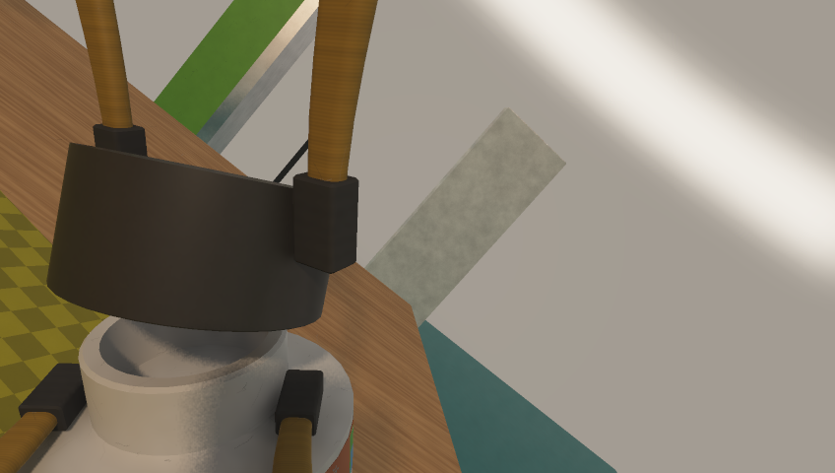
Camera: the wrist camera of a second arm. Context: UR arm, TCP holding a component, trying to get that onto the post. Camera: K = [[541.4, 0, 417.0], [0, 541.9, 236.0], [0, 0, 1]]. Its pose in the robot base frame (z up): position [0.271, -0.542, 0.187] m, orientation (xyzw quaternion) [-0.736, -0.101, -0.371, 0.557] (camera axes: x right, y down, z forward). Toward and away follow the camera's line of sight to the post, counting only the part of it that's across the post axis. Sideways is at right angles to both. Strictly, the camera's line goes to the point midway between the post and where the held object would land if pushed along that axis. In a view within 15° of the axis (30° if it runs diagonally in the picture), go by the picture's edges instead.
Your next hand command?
Swing the component's tail end 15 deg left and 13 deg to the near side, pivoting on its leading end. Move the component 2.6 mm left and 19.2 mm to the far side. Then slide it straight on.
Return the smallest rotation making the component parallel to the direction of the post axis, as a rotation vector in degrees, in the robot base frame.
[11, -13, 9]
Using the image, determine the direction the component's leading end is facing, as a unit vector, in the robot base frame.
[0.43, -0.25, -0.87]
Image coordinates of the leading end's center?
[196, 294]
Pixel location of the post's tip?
[189, 330]
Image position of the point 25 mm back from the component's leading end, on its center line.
[216, 184]
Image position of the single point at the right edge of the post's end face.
[281, 316]
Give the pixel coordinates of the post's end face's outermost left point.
[83, 346]
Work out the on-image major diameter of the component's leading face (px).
276 px
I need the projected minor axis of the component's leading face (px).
59 px
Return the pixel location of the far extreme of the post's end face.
[185, 290]
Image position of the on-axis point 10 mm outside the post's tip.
[185, 297]
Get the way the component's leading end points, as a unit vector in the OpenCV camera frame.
[-0.20, 0.98, 0.06]
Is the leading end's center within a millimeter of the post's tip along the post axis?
no
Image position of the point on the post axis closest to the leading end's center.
[181, 262]
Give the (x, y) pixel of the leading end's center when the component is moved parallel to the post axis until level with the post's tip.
[204, 369]
